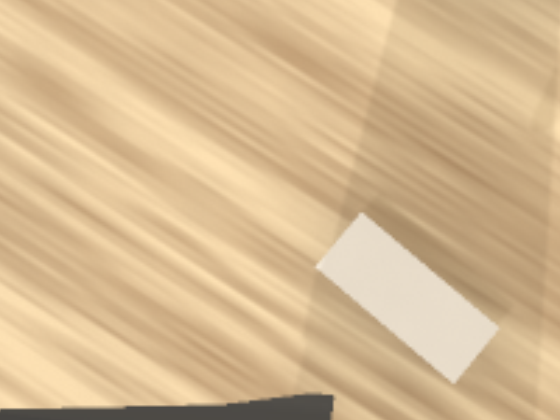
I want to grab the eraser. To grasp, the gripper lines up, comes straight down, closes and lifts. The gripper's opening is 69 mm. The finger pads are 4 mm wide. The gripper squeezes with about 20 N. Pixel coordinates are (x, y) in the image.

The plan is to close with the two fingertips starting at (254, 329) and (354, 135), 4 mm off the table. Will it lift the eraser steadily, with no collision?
No.
